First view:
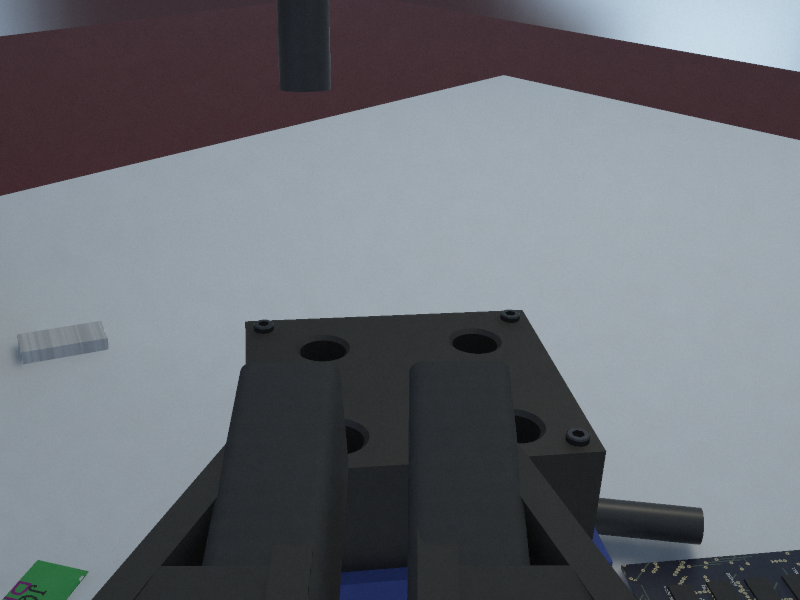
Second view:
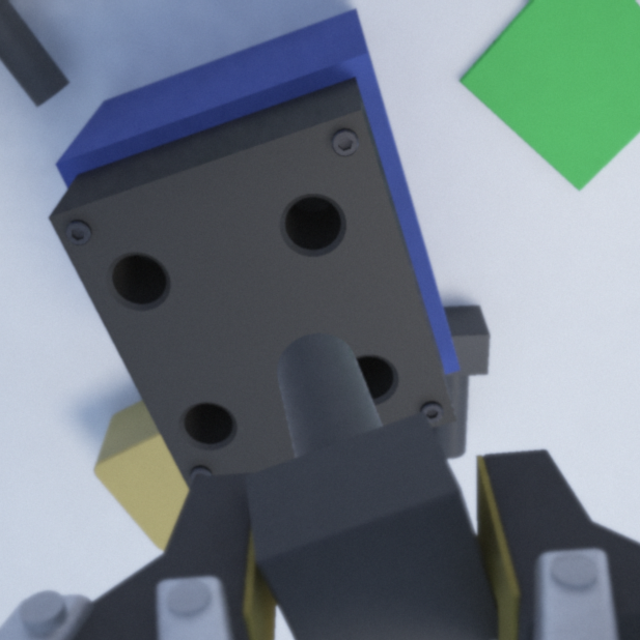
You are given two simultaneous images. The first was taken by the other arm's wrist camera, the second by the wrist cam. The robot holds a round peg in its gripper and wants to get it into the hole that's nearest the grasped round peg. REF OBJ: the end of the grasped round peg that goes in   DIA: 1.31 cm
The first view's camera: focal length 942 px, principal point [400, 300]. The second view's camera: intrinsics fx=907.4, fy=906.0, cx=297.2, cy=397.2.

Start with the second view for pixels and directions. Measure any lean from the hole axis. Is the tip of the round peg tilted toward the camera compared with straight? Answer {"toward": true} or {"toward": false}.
{"toward": false}

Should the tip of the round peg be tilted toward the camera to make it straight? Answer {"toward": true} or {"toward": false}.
{"toward": true}

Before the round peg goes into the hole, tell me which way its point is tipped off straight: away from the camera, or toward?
Away

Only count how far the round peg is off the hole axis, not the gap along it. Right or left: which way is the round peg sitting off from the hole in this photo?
right

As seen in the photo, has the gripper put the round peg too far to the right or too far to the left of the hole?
It has put it too far to the right.

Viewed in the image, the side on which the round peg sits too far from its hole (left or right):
Right

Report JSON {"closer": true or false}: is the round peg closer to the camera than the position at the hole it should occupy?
{"closer": true}

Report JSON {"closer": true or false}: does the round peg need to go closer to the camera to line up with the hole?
{"closer": false}

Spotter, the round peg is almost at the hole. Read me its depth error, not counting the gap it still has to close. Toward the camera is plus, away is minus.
+4 mm

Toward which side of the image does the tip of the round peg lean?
Left

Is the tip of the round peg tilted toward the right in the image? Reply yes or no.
no

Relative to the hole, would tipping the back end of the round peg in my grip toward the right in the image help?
No
